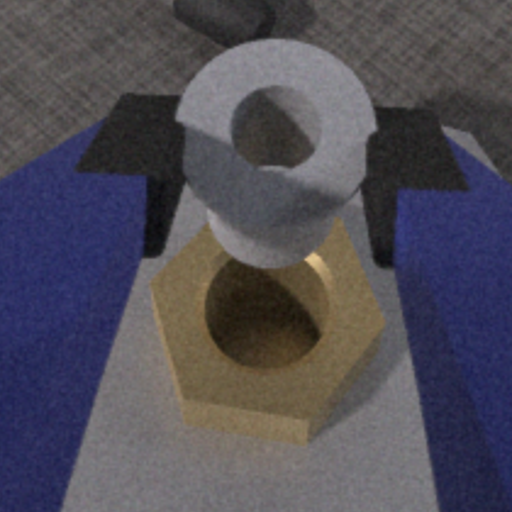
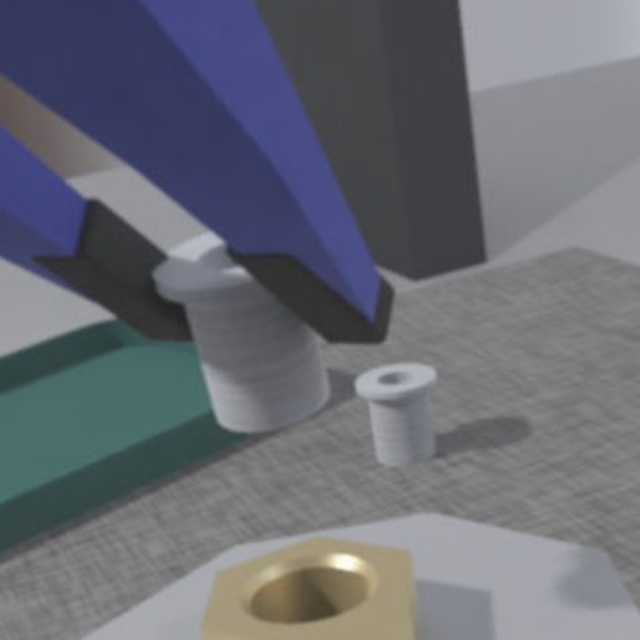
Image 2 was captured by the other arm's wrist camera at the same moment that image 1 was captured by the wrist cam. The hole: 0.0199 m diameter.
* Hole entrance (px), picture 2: [308, 588]
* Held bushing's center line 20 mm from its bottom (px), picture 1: [275, 142]
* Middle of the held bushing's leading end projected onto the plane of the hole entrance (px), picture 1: [265, 304]
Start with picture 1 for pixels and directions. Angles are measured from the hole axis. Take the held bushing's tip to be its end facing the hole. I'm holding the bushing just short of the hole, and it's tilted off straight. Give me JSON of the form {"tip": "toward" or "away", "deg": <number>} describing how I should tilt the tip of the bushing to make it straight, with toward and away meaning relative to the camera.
{"tip": "toward", "deg": 8}
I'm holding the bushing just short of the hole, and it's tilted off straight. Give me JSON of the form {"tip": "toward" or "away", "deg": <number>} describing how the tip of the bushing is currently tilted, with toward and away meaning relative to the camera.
{"tip": "away", "deg": 8}
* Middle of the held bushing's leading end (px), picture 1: [271, 203]
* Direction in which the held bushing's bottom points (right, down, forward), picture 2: [0.18, 0.84, 0.51]
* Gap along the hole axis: 32.4 mm
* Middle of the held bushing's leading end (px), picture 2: [273, 402]
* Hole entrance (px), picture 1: [267, 302]
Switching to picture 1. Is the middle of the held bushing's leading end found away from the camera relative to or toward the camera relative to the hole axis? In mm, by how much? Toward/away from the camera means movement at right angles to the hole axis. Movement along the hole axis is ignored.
Toward, 0.3 mm
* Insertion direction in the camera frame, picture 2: [0.13, 0.90, 0.41]
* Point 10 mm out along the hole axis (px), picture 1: [269, 274]
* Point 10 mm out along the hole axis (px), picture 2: [298, 533]
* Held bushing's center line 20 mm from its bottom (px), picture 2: [241, 282]
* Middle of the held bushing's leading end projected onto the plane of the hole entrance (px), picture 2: [306, 588]
